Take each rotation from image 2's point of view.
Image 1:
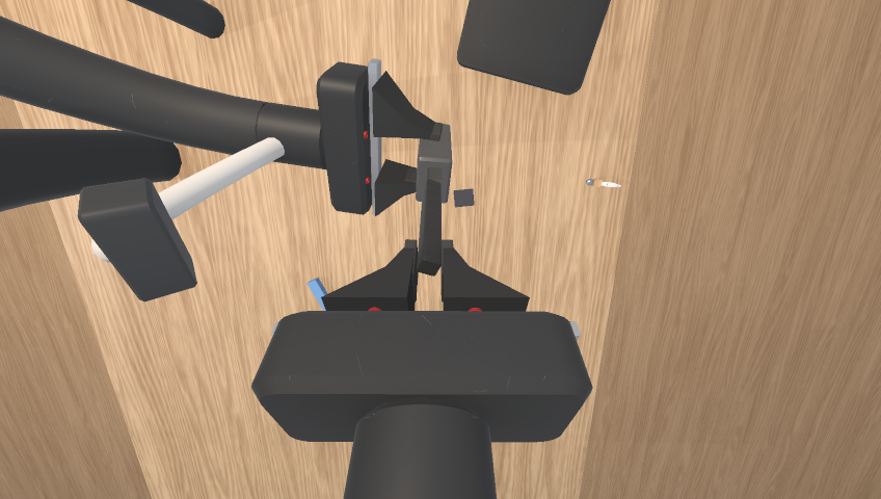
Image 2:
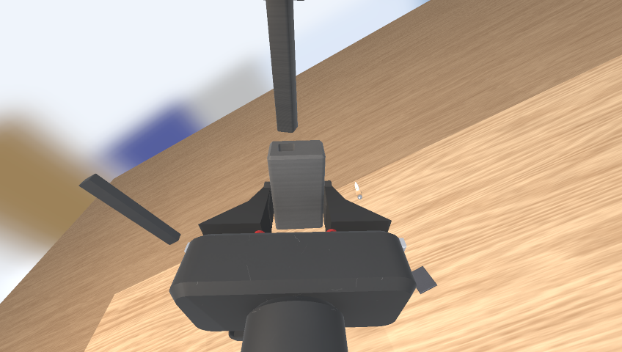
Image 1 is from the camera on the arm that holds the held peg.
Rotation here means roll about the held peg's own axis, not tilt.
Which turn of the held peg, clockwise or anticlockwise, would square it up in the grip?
Anticlockwise
